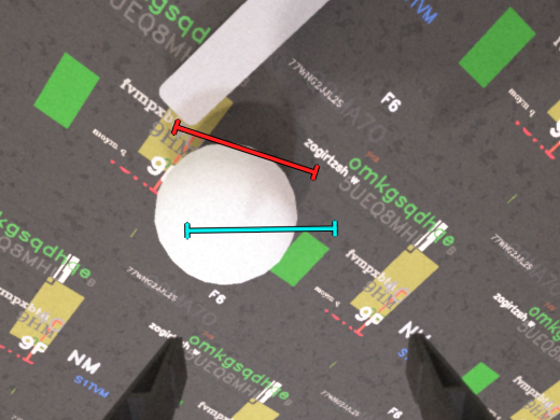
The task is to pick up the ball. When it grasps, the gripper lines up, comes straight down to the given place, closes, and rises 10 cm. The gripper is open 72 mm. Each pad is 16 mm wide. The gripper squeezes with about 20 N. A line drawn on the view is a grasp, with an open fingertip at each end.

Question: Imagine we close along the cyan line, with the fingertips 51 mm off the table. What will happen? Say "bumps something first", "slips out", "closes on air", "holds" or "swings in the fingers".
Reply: bumps something first
